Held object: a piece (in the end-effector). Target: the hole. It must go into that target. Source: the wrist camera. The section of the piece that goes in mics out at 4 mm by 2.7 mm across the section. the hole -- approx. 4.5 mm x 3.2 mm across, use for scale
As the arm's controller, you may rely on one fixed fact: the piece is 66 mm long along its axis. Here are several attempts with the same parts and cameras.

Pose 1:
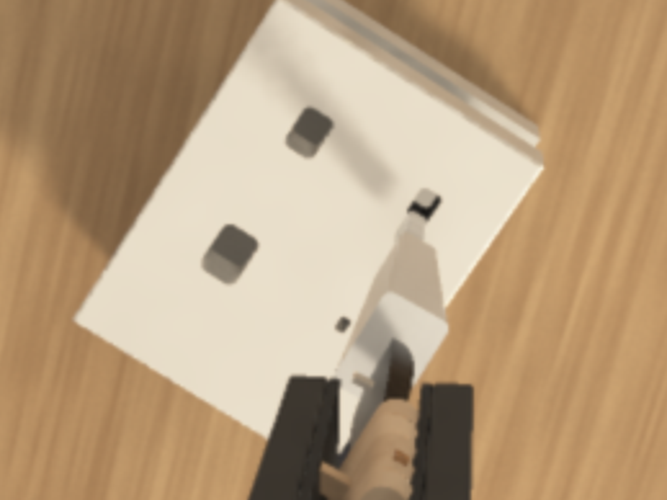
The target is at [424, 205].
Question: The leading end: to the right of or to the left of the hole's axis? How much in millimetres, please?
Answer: Left, 1.2 mm

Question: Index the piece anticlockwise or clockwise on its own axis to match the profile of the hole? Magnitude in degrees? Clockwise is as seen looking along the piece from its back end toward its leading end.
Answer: Clockwise, 3°

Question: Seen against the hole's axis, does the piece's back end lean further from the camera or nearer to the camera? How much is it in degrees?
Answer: 0°

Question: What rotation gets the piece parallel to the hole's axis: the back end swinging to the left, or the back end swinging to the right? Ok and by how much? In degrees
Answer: 0°

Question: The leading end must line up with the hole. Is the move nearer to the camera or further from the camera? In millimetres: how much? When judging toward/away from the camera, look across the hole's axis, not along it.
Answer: Nearer, 2.1 mm

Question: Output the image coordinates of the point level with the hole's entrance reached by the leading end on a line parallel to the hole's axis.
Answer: [412, 220]

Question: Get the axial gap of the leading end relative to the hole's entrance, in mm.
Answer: 2.7 mm

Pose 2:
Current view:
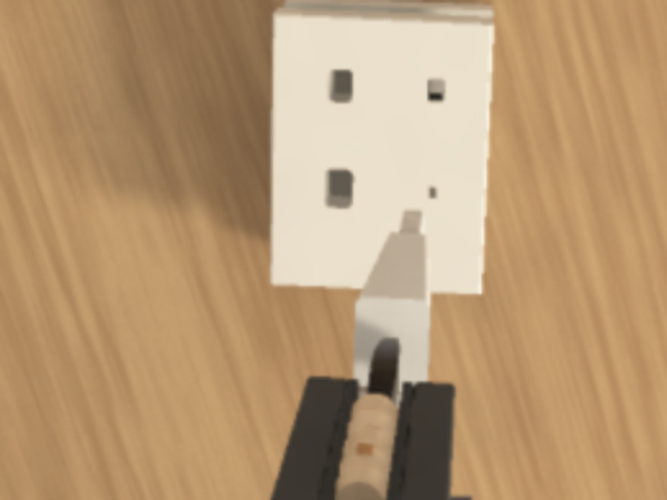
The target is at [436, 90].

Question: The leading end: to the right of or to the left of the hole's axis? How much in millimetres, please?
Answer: 0.0 mm

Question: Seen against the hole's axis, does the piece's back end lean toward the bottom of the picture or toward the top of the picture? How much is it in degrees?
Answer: 0°

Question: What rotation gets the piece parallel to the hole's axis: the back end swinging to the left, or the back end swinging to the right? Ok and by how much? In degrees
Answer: 0°

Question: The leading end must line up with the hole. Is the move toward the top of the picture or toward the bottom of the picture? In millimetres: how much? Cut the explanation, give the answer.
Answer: 0.0 mm

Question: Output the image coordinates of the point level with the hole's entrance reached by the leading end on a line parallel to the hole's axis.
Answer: [436, 90]

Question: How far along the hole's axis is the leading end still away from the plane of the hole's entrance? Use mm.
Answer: Unclear when looking along the axis: about 58 to 81 mm. A look from the side would help.

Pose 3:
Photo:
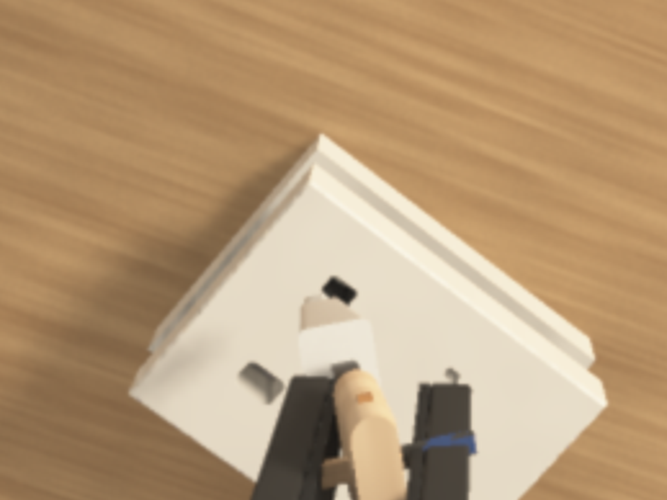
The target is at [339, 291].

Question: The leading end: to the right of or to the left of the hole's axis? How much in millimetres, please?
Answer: Left, 2.6 mm

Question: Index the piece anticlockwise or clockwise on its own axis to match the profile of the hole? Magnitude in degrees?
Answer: Anticlockwise, 43°

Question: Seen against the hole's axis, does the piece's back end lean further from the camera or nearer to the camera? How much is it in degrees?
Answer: Nearer, 17°

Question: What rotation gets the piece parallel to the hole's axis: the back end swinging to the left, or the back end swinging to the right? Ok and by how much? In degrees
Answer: Left, 6°

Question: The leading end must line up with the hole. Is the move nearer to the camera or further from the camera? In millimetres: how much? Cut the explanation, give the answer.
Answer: Further, 1.3 mm

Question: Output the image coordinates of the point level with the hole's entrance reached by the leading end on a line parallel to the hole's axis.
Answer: [321, 280]

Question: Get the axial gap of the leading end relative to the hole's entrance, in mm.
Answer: 8.8 mm

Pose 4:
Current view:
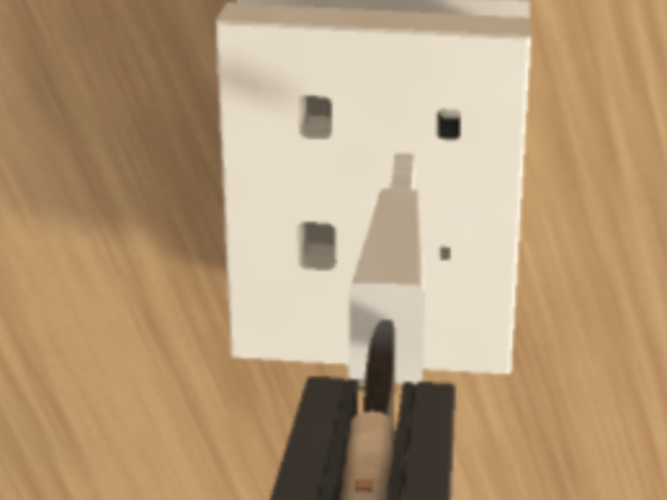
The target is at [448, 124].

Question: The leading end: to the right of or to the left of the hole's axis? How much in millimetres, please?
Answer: Left, 4.8 mm

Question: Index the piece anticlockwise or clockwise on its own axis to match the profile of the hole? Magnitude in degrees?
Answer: 0°

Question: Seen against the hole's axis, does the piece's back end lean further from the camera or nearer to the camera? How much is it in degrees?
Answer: Nearer, 2°

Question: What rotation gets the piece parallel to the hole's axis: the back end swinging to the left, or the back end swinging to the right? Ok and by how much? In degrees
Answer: Left, 2°

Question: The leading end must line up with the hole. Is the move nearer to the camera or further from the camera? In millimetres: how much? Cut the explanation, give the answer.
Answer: Nearer, 2.7 mm

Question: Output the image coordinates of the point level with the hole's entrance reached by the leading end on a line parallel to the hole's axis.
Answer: [410, 137]

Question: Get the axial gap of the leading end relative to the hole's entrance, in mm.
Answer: 7.8 mm

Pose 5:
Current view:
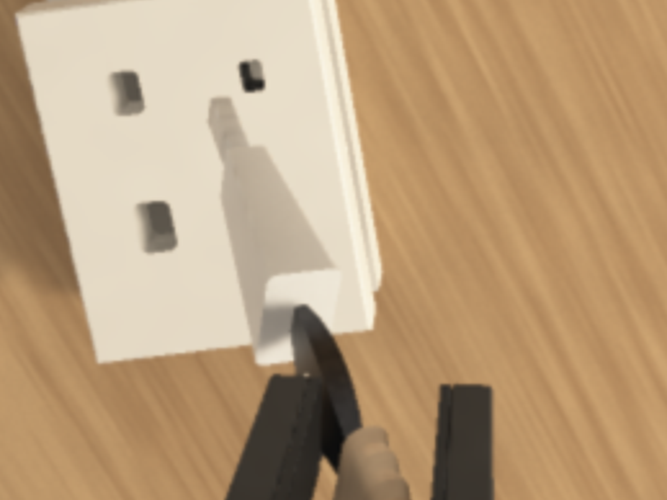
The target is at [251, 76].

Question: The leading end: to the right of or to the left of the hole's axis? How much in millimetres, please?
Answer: Left, 0.3 mm

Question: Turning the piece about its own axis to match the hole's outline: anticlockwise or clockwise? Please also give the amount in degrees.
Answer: Anticlockwise, 17°

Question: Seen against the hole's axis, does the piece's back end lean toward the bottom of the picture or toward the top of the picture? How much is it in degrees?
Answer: Down, 17°

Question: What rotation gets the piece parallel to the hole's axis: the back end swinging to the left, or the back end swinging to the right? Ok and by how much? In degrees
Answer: Left, 23°

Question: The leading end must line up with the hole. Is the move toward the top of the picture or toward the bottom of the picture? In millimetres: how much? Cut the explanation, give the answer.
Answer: Down, 1.6 mm

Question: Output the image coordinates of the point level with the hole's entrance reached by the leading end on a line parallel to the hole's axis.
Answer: [249, 64]

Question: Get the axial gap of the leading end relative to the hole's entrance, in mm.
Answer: 19.4 mm

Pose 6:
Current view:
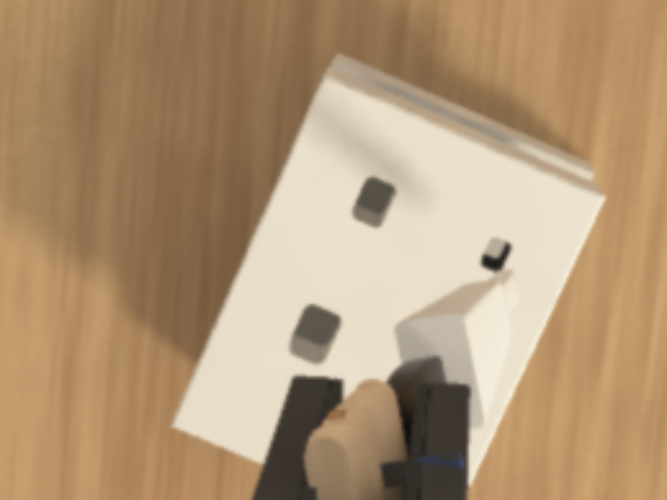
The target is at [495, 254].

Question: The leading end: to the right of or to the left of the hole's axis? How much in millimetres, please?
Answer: Right, 1.0 mm

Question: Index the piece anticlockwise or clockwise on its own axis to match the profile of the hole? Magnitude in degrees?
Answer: Clockwise, 36°

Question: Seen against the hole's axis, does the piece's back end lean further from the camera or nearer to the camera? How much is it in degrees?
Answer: Nearer, 7°

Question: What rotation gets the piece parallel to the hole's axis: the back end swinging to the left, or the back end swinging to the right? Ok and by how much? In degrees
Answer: Right, 13°

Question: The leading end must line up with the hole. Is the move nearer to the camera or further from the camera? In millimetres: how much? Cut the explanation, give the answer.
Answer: Nearer, 1.9 mm

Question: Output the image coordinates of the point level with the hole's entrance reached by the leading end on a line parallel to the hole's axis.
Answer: [504, 268]

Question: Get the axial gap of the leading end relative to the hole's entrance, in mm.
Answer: 6.7 mm

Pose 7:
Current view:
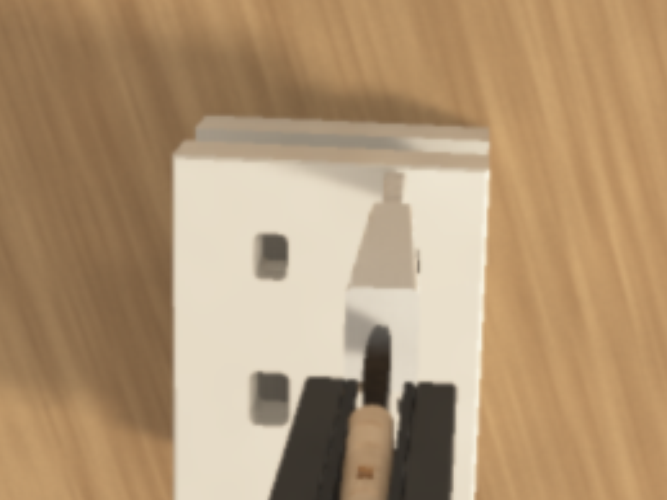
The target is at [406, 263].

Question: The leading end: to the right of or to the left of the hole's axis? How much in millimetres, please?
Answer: Left, 3.4 mm

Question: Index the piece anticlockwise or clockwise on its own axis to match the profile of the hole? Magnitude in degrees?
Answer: 0°

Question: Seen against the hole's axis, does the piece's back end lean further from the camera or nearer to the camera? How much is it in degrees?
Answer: Further, 6°

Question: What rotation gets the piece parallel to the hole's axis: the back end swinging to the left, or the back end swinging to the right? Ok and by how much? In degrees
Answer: Left, 3°

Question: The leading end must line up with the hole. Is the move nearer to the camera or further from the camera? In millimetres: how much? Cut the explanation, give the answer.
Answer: Further, 10.1 mm

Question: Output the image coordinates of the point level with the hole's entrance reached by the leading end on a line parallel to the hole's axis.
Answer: [395, 184]

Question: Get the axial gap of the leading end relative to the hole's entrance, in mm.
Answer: 0.4 mm
